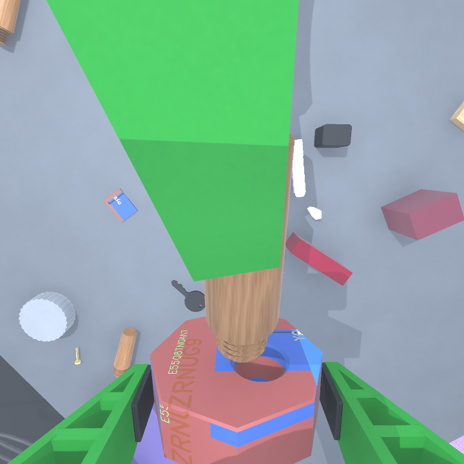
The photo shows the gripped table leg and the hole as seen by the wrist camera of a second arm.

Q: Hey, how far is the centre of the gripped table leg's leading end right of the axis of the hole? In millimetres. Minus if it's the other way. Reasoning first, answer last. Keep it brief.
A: Leading end at [241, 339], hole at [259, 359]
Gap along the axis ≈ 7.3 mm
Pushed straight in, it lands at [241, 360]
Its miss has a component of 17.8 px left
Scale that way ≈ 3.21 px/mm
Offset = 17.8 / 3.21 = 5.5 mm
So: -5.5
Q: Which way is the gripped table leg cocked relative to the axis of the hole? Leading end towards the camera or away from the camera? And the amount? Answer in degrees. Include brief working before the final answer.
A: If it were straight, the gripped table leg would be seen about 56° from end-on
It's seen about 32° from end-on
Its back end leans 56 - 32 = 24° towards the camera, so its leading end points away from the camera
So: Away, 24 degrees
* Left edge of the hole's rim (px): [232, 359]
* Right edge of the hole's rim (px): [286, 360]
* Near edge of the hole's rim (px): [260, 379]
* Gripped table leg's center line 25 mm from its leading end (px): [242, 283]
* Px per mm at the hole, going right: 3.2
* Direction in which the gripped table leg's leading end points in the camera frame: [0.01, 0.79, 0.61]
